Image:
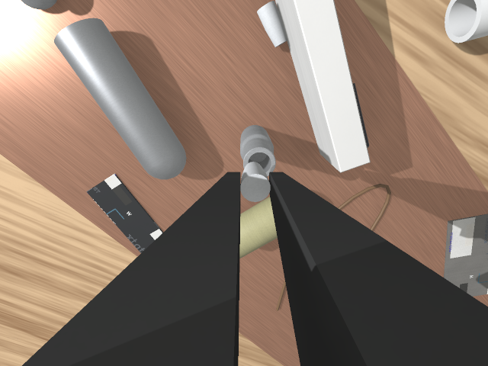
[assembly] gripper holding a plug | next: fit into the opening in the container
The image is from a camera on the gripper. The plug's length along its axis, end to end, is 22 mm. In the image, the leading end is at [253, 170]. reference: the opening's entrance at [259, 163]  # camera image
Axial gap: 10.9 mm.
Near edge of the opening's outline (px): [257, 152]
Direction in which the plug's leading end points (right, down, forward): [0.00, -0.35, 0.94]
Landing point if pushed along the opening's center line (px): [252, 163]
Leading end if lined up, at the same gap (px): [260, 170]
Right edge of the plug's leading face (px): [262, 168]
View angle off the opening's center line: 17 degrees

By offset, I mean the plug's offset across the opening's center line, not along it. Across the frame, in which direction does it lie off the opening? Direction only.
left

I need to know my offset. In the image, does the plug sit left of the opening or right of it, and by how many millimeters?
Left of it, 3.5 mm
